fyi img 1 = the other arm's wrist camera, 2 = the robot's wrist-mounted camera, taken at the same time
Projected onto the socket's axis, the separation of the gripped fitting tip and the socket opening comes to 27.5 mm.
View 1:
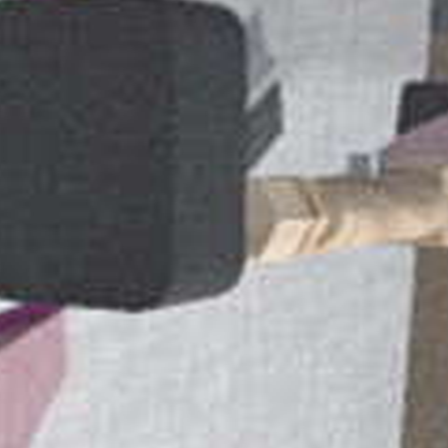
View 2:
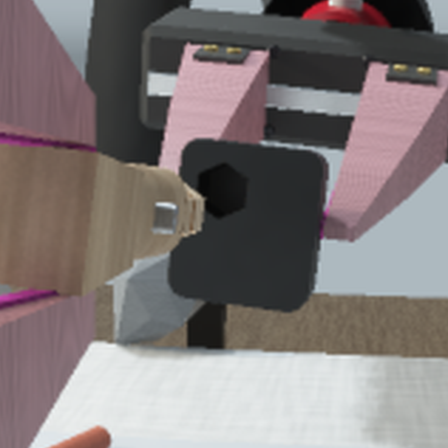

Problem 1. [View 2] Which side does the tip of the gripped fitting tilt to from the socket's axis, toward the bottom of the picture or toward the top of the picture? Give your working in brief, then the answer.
Tip at (177, 211)
50 mm back along its center line: (105, 214)
If it were straight, that would be at (107, 225)
The difference has a component of 11.3 px toward the top of the picture
At about 6.08 px/mm, that's 11.3 / 6.08 = 1.9 mm
Its rear end leans asin(1.9 / 50) = 2° that way, so its tip points toward the bottom of the picture
Answer: Down
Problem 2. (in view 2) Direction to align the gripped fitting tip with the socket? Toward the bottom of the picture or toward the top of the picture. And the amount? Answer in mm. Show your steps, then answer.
Tip at (177, 211), socket at (221, 190)
Gap along the axis ≈ 27.5 mm
Pushed straight in, it lands at (204, 205)
Its miss has a component of 15.0 px toward the bottom of the picture
Scale that way ≈ 4.25 px/mm
Offset = 15.0 / 4.25 = 3.5 mm
Answer: Up, 3.5 mm
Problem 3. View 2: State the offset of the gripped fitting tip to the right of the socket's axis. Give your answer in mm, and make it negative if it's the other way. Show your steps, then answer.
Tip at (177, 211), socket at (221, 190)
Gap along the axis ≈ 27.5 mm
Pushed straight in, it lands at (204, 205)
Its miss has a component of 17.2 px to the left
Scale that way ≈ 4.19 px/mm
Offset = 17.2 / 4.19 = 4.1 mm
Answer: -4.1
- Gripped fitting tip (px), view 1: (240, 219)
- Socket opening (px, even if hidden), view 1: (158, 202)
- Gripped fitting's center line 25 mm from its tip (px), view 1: (324, 212)
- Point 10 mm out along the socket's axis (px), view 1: (201, 198)
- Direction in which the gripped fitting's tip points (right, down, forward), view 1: [-0.49, -0.02, -0.87]
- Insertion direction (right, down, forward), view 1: [-0.46, -0.01, -0.89]
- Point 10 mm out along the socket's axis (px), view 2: (213, 192)
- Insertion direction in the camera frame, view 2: [0.17, -0.03, 0.98]
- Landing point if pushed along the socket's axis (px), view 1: (129, 232)
